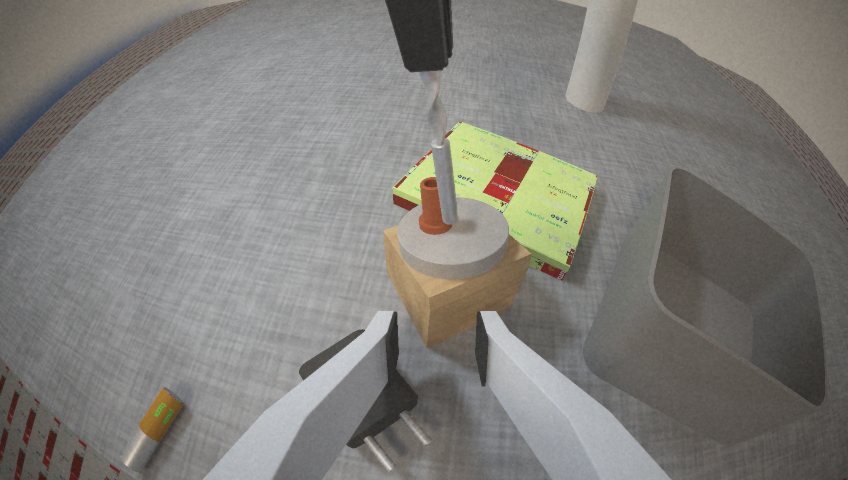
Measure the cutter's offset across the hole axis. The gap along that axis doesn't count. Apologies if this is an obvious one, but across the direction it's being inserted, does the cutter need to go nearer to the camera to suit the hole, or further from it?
further
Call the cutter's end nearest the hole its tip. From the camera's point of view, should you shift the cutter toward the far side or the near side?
The far side
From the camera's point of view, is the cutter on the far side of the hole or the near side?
The near side
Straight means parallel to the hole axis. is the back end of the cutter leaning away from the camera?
no
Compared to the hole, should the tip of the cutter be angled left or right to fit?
Left.
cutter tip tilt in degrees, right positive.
4
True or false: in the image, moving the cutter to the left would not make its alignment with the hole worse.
True
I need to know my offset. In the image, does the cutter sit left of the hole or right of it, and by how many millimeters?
Right of it, 5.9 mm
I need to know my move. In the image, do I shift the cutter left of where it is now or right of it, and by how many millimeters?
Left of it, 5.9 mm
